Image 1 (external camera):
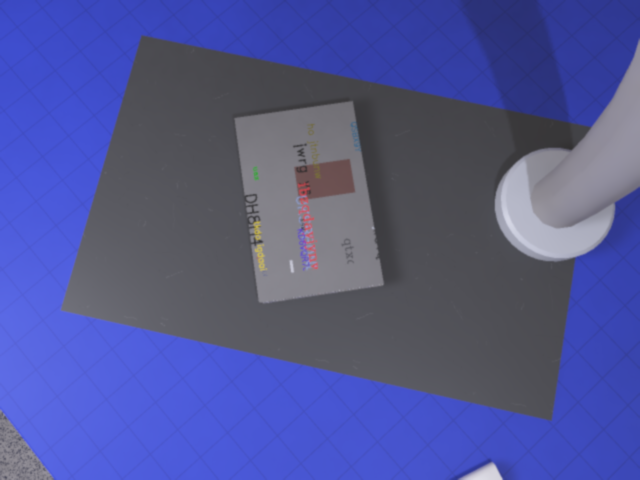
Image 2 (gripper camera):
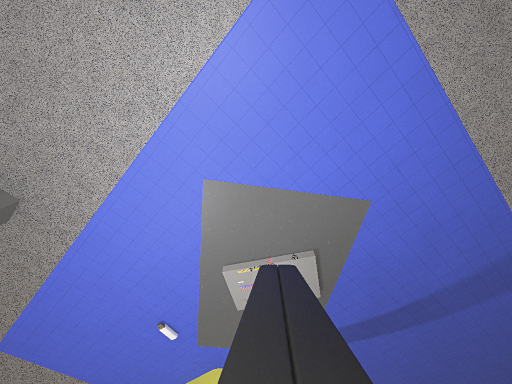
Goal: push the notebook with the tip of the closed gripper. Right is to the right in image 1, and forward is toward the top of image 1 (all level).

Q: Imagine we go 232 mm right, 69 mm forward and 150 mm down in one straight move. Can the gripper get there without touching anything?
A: Yes
